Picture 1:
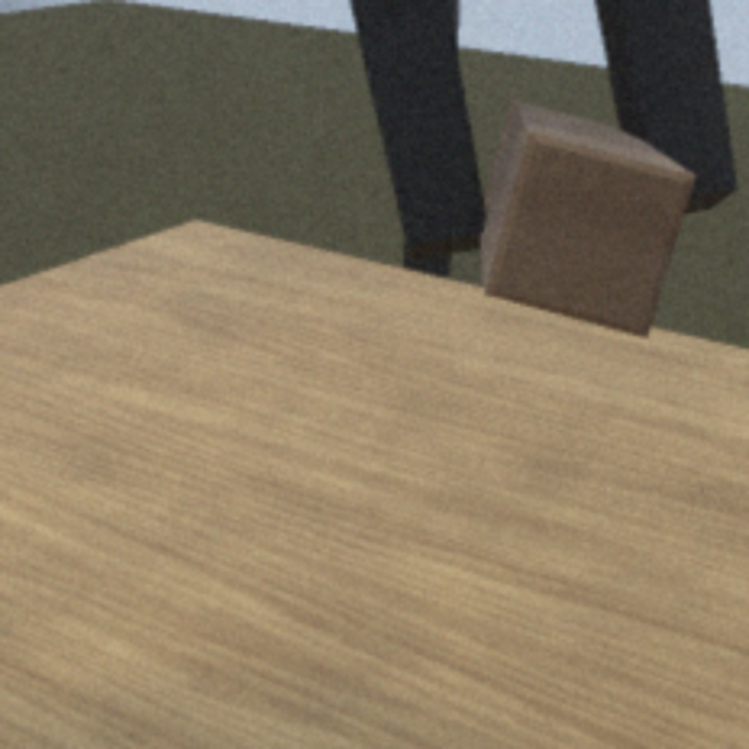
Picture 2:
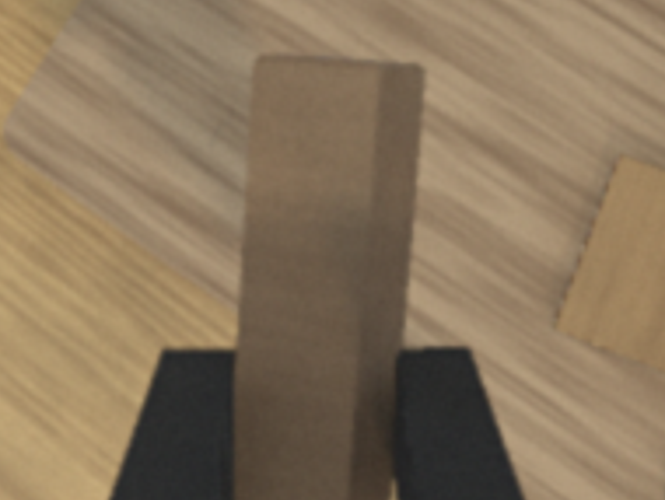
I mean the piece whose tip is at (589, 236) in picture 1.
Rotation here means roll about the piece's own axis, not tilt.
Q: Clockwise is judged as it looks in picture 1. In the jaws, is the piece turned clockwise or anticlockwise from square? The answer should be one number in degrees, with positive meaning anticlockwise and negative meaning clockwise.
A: -24.5

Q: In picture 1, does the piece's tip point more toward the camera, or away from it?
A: Toward

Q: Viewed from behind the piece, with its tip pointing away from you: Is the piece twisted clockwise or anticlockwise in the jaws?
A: Anticlockwise
